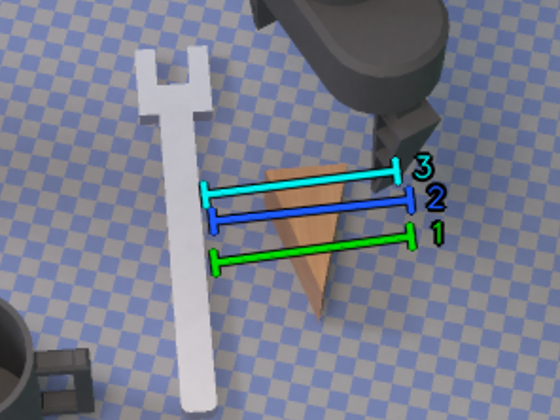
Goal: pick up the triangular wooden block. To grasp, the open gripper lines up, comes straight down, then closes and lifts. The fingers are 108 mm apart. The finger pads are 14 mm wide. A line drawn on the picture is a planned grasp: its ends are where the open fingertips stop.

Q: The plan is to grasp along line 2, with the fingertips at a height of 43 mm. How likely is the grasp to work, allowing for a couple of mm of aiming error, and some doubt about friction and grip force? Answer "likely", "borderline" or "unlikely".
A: unlikely
